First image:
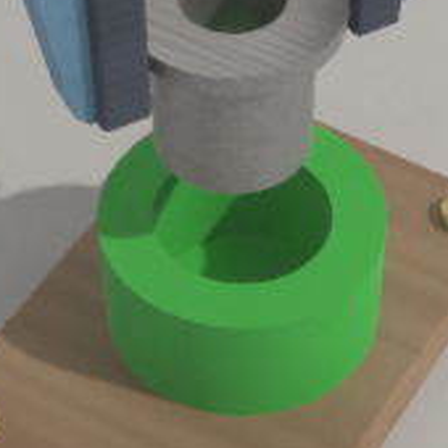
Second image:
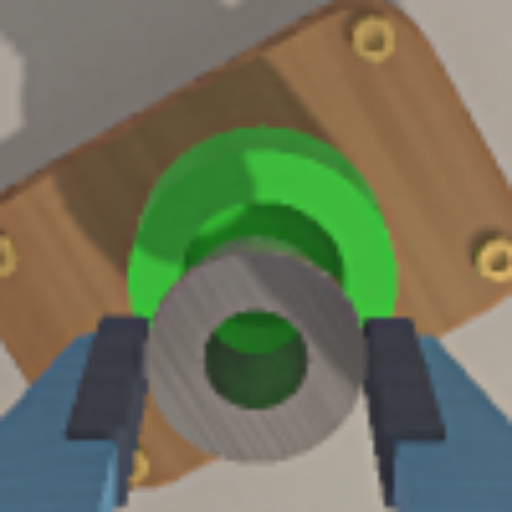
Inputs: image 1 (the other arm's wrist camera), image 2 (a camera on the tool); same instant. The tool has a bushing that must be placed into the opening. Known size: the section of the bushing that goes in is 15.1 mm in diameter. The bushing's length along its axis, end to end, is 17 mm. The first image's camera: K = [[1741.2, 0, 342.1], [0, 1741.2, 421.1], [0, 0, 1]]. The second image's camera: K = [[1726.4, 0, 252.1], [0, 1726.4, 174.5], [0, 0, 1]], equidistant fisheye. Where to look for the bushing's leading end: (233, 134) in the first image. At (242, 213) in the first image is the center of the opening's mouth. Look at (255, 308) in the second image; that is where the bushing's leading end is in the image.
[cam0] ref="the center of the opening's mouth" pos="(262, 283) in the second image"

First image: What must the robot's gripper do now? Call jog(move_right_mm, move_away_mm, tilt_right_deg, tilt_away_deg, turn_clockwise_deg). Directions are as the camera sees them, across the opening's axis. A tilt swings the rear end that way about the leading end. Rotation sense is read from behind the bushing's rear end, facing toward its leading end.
jog(0.8, 0.0, 0, 0, 0)
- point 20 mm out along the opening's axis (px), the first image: (242, 66)
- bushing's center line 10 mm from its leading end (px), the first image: (232, 56)
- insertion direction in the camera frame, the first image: [-0.04, 0.57, 0.82]
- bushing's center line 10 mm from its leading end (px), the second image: (256, 337)
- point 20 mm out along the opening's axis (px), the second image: (263, 338)
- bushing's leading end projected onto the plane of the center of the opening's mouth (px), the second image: (256, 279)
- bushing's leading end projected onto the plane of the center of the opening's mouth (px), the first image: (234, 213)

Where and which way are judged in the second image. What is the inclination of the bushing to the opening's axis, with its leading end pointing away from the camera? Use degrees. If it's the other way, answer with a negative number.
0

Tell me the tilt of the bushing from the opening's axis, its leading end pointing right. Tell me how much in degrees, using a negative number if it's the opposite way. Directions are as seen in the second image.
0
